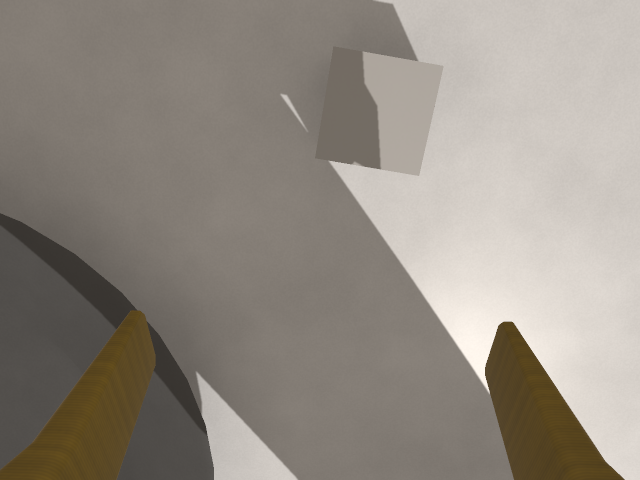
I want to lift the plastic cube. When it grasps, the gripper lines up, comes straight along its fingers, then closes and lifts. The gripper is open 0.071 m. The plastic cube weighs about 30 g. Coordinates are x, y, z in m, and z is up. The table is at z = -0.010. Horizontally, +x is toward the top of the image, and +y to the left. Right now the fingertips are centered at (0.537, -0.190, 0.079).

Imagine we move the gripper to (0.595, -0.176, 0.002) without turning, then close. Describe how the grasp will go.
A finger hits the plastic cube on the way in.
